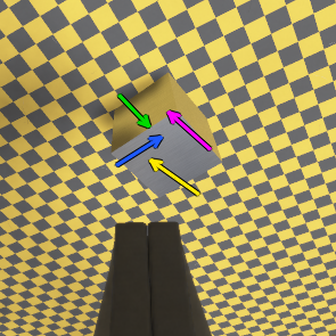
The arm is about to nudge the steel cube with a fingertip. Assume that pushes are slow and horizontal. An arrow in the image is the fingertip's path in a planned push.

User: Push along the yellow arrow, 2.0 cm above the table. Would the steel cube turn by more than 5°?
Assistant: Yes.
